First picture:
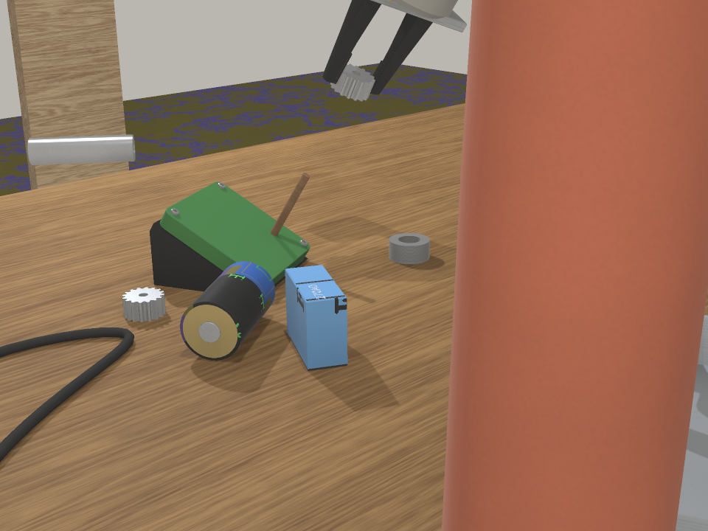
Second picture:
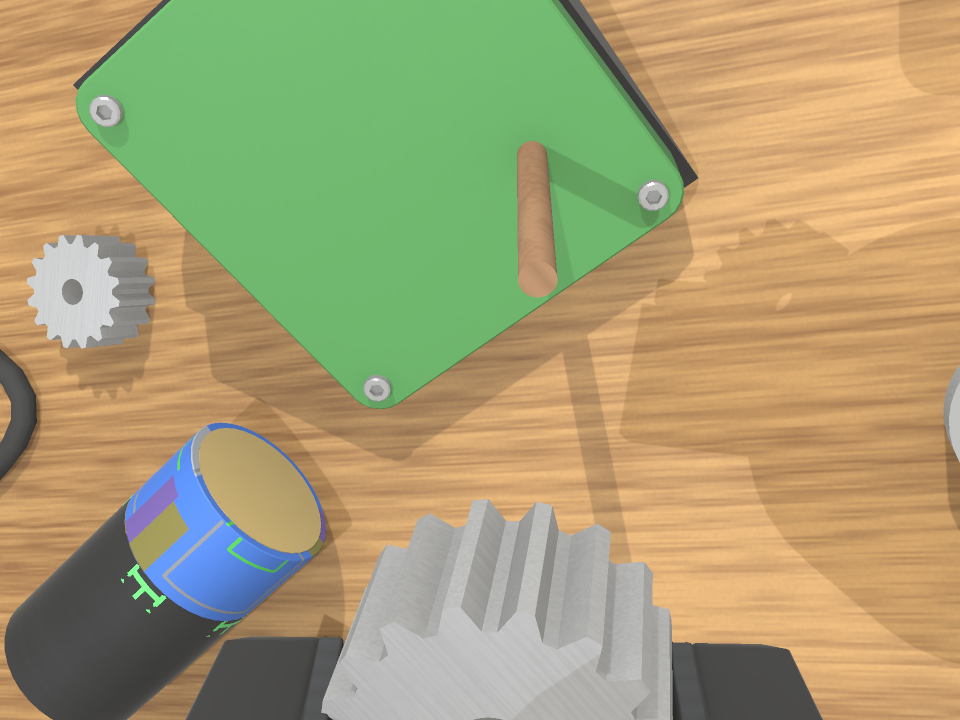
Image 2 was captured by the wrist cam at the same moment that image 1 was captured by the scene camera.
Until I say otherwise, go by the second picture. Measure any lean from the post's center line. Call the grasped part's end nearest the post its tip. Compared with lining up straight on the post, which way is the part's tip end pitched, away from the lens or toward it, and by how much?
Away from the lens, 3°
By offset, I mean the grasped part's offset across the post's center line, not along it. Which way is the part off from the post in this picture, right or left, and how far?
Left, 3.0 mm
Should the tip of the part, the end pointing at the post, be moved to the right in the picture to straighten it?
No
